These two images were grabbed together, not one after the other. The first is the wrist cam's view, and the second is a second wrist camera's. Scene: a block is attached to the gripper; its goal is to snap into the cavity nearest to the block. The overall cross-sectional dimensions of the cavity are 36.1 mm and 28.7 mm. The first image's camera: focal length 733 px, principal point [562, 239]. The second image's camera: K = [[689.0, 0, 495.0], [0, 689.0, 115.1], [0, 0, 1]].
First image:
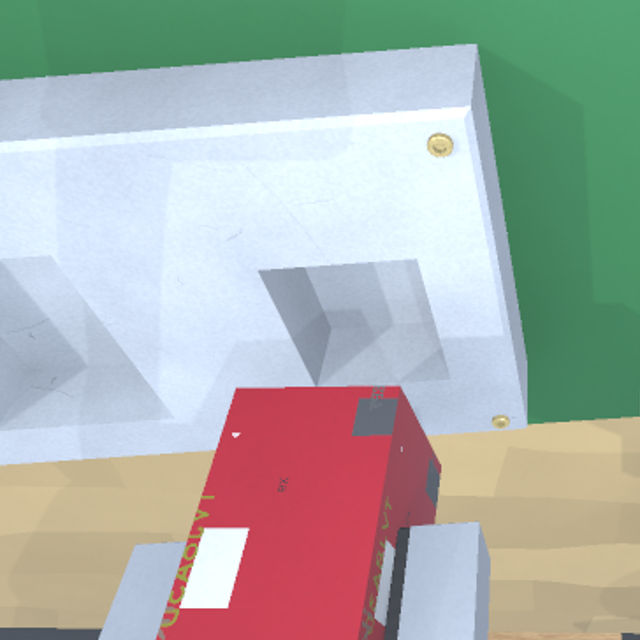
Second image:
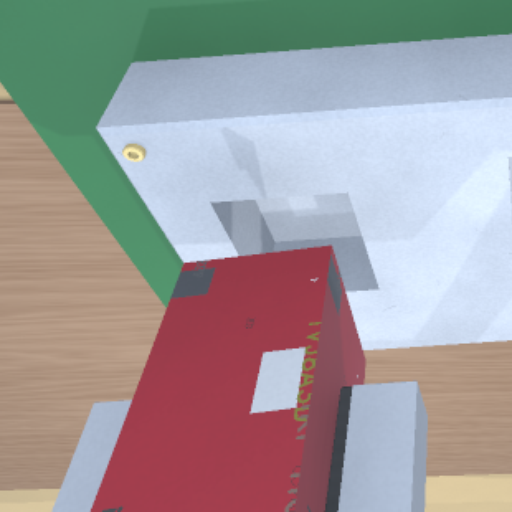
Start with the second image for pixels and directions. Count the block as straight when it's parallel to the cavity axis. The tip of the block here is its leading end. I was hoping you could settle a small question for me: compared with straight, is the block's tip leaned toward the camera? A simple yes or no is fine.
No
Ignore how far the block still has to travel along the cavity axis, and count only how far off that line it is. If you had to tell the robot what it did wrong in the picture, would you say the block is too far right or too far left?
I'd say it's too far left.
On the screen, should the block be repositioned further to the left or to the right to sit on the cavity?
It should be repositioned further to the right.
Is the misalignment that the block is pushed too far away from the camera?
No
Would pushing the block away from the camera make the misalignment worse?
No
